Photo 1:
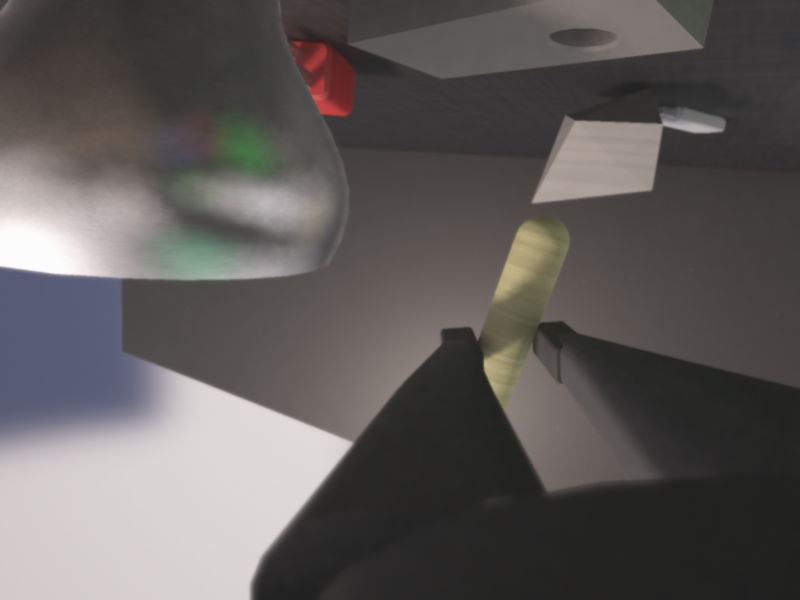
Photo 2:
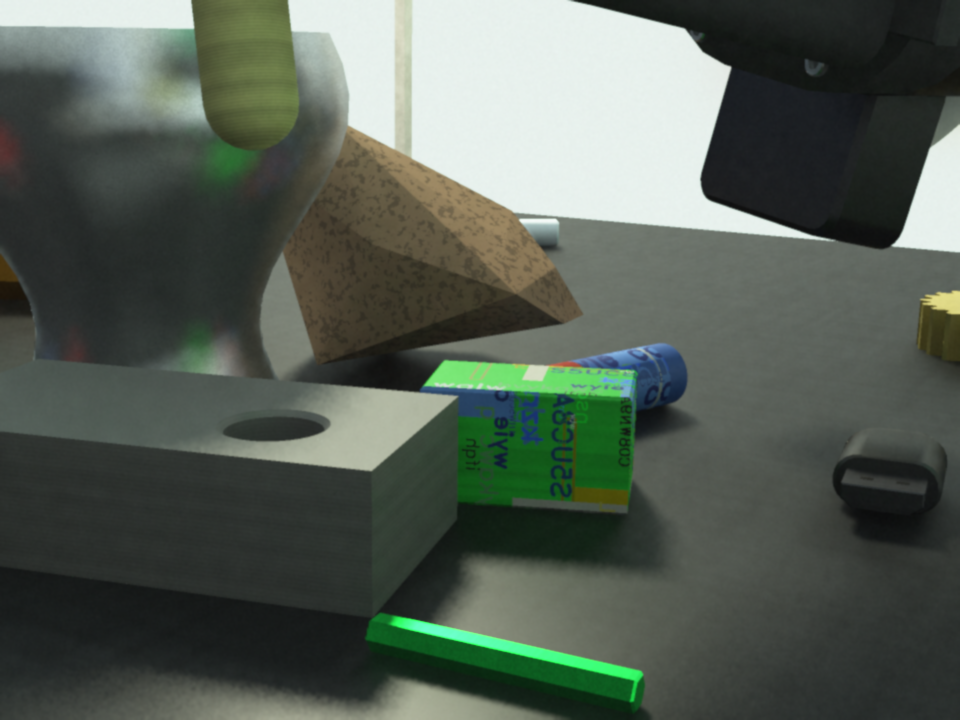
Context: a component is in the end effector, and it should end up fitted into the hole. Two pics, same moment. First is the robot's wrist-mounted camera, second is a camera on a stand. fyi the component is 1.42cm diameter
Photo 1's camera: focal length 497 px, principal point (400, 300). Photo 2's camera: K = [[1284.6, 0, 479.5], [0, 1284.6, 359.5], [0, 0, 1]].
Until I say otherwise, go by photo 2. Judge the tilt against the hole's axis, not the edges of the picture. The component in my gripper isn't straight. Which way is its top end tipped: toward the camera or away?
Away from the camera.
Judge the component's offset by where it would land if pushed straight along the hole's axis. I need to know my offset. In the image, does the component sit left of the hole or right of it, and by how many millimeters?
Left of it, 1.6 mm
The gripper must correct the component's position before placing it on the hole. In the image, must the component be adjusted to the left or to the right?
To the right
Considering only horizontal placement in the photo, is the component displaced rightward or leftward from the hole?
It's displaced leftward.
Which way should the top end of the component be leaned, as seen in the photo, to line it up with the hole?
Right
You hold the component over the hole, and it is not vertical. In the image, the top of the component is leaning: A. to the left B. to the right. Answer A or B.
A
